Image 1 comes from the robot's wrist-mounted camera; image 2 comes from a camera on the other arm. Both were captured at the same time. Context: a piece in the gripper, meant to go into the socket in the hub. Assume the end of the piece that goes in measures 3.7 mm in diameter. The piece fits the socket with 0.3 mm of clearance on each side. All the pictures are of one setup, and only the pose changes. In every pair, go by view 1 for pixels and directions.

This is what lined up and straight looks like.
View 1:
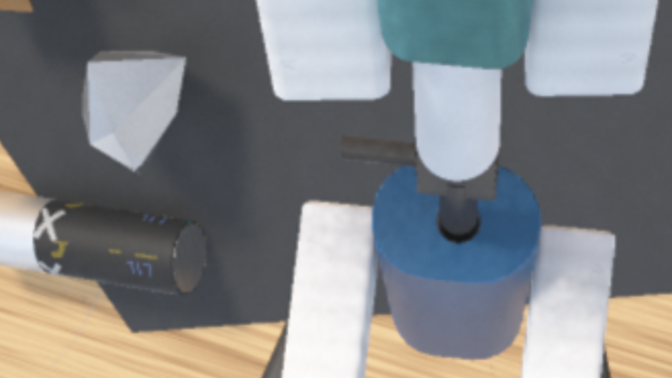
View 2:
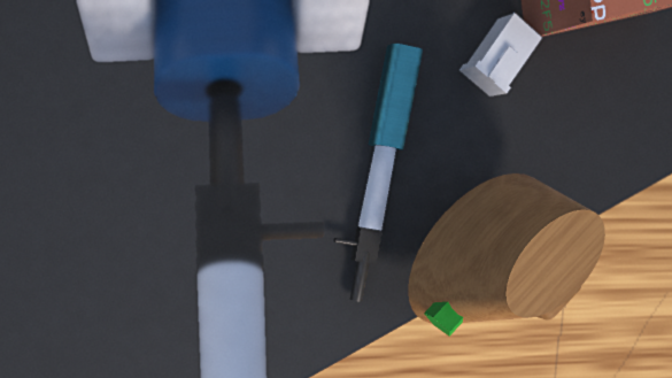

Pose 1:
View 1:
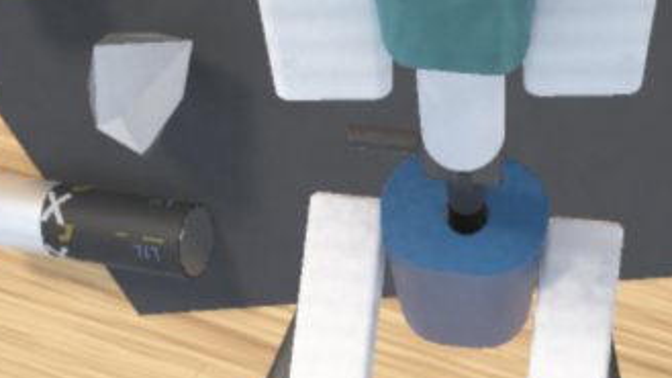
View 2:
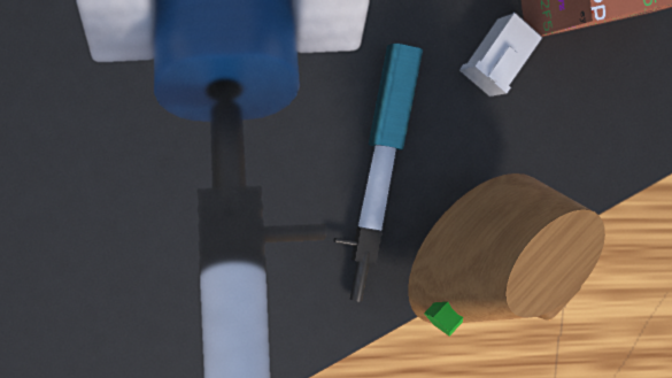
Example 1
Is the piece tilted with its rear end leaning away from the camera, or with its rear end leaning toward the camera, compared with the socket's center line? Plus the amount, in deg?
1.9 degrees toward
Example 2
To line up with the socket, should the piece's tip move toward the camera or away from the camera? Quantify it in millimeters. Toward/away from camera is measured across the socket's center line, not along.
1 mm toward
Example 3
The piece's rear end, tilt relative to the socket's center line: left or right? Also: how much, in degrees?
0.6 degrees left
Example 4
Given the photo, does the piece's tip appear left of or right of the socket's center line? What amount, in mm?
0 mm
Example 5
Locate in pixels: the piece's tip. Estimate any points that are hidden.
(466, 196)
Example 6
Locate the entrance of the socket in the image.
(466, 213)
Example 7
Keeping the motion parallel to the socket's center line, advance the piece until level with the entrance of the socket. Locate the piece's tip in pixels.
(466, 201)
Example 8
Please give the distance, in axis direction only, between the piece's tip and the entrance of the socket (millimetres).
2

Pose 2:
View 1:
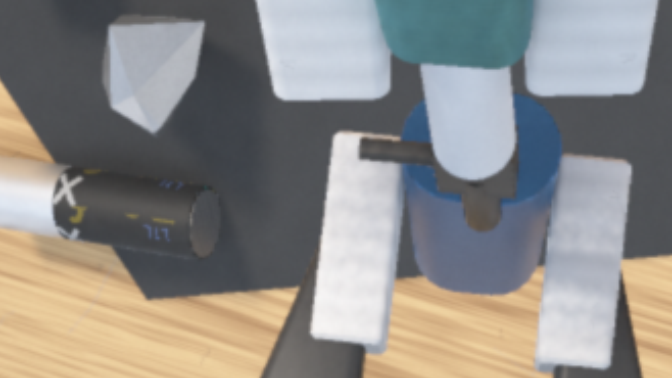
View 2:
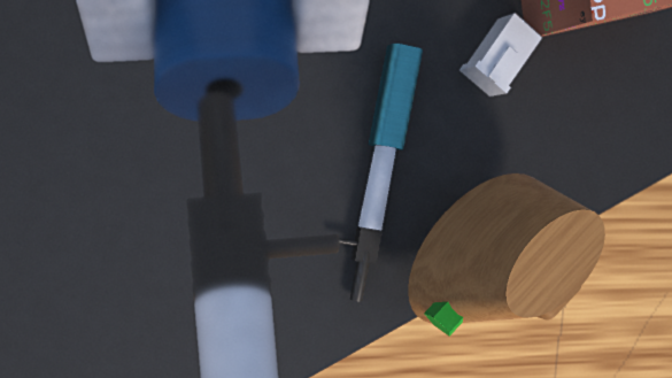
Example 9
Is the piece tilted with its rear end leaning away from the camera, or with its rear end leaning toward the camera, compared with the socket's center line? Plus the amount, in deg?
0.1 degrees toward
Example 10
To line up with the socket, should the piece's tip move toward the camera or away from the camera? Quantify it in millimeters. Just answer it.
10 mm away
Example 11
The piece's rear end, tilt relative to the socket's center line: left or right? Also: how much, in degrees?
2.8 degrees left
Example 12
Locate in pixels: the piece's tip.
(483, 214)
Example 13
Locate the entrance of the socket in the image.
(483, 147)
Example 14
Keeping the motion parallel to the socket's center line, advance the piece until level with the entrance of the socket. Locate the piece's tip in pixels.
(481, 238)
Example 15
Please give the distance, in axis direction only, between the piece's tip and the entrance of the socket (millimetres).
9

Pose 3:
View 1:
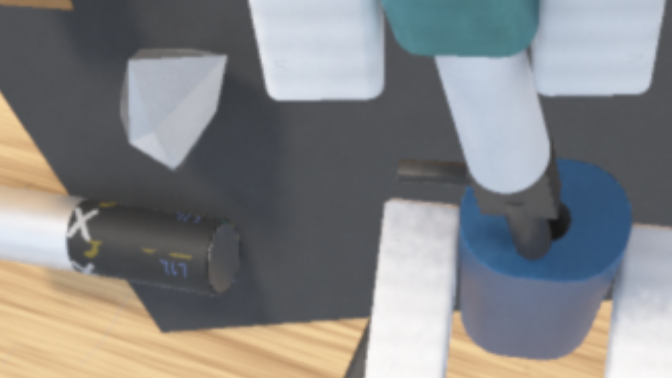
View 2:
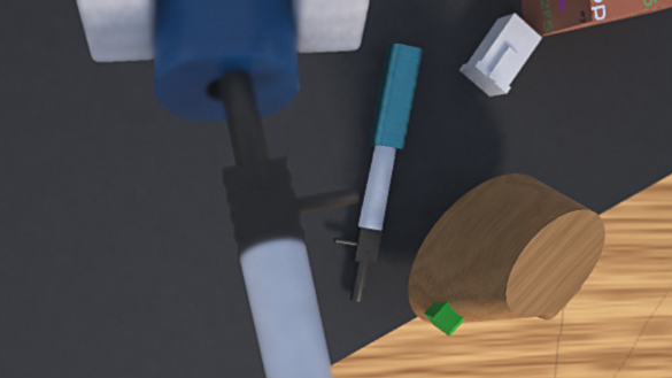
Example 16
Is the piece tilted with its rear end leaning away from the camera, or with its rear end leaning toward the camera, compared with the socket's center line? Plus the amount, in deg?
2.5 degrees away
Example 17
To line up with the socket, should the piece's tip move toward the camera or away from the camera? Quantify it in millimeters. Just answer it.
3 mm away
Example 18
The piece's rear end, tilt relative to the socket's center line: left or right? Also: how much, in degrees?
8.9 degrees left
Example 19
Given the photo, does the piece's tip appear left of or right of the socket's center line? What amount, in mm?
1 mm left
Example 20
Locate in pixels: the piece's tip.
(533, 242)
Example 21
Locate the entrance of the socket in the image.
(548, 219)
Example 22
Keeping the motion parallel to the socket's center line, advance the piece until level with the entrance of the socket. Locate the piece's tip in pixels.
(532, 243)
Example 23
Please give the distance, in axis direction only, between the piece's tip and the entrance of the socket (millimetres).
0

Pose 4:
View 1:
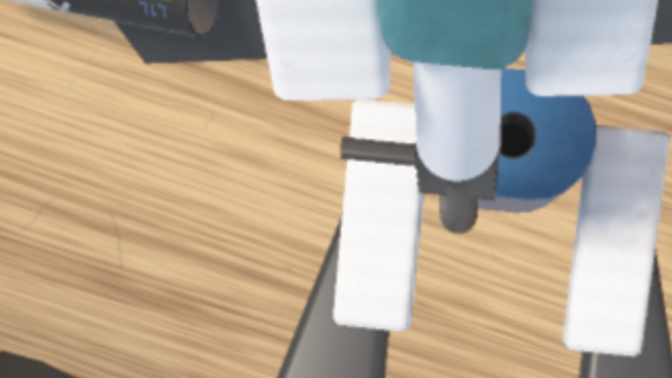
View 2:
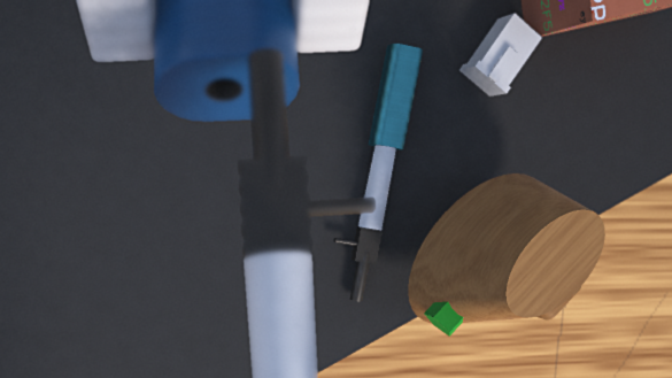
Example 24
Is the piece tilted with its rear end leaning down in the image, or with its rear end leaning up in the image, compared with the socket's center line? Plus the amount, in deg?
14.7 degrees up
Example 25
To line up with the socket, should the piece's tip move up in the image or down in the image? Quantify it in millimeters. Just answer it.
8 mm up
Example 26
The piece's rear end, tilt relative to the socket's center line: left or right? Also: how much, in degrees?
0.4 degrees right
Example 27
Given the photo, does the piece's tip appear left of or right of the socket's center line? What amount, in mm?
5 mm left
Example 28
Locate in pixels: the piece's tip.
(458, 216)
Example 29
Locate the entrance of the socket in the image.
(513, 135)
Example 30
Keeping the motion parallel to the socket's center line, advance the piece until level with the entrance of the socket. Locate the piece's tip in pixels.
(459, 216)
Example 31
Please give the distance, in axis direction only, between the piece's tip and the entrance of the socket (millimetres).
2

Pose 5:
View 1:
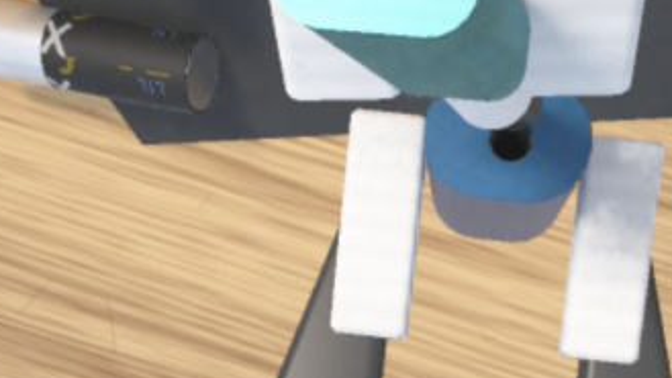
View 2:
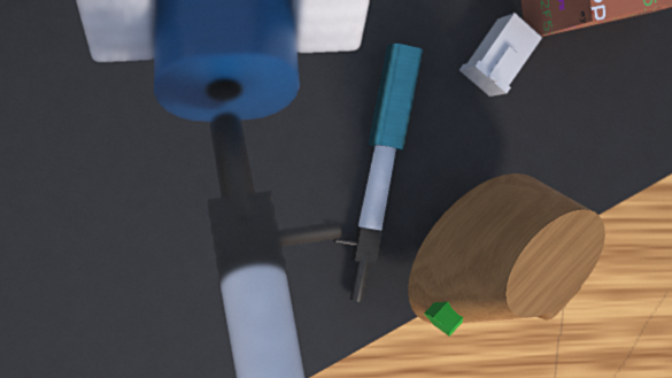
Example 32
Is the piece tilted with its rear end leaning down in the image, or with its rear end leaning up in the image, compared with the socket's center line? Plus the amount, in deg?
4.9 degrees down
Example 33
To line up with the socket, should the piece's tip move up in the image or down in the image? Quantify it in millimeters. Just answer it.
2 mm down
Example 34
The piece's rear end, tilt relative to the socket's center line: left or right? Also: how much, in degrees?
7.0 degrees left
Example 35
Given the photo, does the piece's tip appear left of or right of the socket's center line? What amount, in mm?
0 mm
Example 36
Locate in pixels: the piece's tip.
(514, 112)
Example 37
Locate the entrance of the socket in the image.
(510, 139)
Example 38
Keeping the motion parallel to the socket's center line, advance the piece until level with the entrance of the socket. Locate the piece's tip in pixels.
(513, 117)
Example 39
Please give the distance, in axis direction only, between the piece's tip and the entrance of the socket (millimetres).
3
